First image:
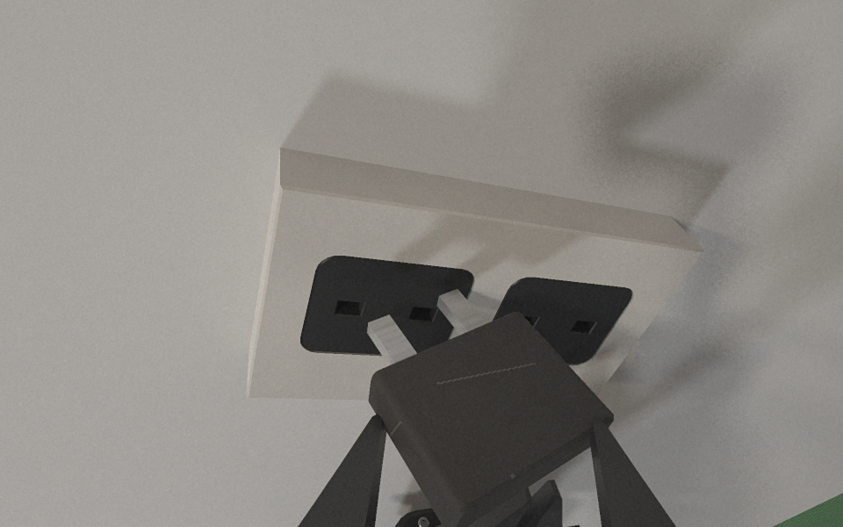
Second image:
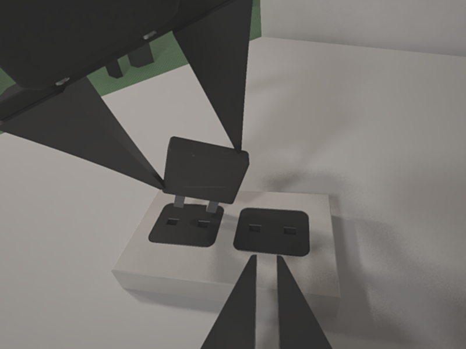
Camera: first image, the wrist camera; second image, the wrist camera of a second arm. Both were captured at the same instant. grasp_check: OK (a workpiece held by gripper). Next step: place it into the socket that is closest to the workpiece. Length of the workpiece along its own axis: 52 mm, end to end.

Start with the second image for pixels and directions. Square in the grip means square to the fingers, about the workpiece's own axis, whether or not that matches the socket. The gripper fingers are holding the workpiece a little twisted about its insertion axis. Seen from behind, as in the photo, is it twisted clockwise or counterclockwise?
Clockwise
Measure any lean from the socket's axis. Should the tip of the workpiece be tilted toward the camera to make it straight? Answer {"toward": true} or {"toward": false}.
{"toward": true}
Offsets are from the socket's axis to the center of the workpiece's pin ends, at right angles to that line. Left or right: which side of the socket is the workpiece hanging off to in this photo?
right
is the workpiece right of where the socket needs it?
yes
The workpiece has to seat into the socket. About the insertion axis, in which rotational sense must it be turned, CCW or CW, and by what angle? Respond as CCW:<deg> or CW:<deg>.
CW:12
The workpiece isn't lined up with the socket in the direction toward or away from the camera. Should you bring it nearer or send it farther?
Nearer
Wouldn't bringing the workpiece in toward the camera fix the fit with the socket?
Yes
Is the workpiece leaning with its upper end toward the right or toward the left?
Its upper end is leaning toward the right.
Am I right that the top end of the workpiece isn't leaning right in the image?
No
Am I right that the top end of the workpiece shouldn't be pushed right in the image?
Yes
